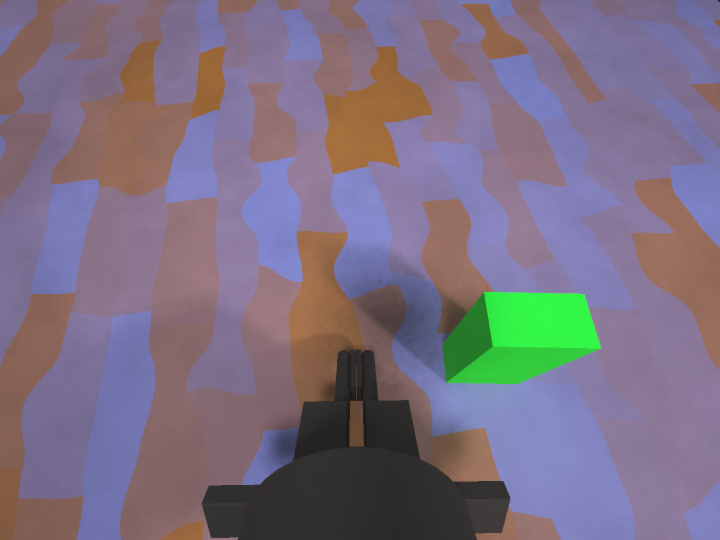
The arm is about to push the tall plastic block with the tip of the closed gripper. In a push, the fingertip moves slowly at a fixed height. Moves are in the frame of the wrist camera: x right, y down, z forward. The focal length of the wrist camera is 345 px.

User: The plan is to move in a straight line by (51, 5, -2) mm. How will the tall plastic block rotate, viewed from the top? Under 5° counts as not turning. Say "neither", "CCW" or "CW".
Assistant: CCW
